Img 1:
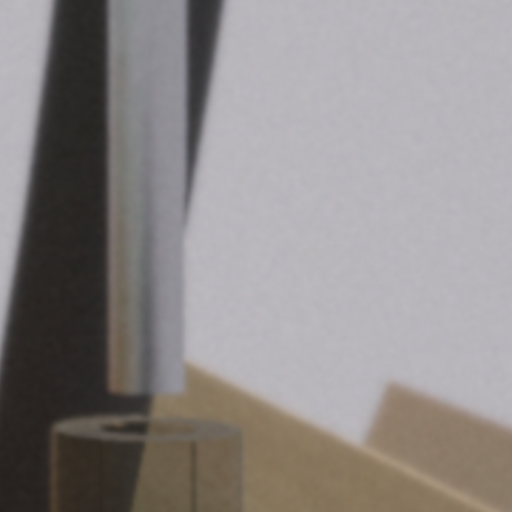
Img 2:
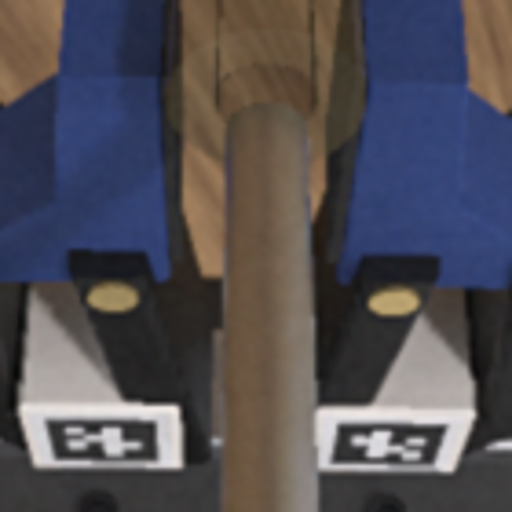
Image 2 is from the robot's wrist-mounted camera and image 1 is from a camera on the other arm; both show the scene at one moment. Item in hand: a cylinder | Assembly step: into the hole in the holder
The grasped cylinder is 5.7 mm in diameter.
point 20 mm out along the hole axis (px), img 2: (268, 330)
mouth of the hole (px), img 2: (266, 102)
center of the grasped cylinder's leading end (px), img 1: (147, 390)
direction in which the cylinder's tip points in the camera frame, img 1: [0.00, 1.00, 0.00]
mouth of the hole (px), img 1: (147, 427)
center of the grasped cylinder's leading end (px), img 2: (266, 130)
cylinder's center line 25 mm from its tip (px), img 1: (147, 56)
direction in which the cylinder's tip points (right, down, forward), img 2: [0.00, -0.86, 0.51]
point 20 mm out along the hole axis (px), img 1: (147, 160)
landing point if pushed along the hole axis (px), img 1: (147, 427)
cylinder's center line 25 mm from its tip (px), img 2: (269, 436)
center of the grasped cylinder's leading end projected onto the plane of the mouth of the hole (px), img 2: (266, 102)

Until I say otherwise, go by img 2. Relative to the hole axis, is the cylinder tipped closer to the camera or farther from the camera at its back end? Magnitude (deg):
0°
